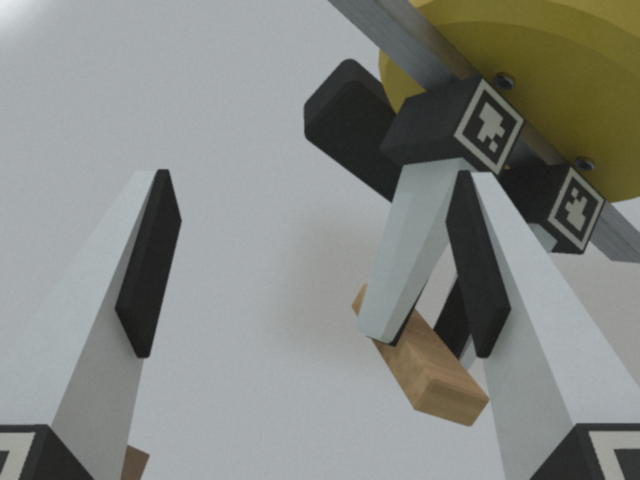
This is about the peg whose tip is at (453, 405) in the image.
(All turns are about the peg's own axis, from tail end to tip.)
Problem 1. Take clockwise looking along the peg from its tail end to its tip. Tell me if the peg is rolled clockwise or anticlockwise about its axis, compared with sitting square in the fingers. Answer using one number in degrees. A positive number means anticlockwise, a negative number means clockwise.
-9.5
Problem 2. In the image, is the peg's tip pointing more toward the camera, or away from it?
Toward
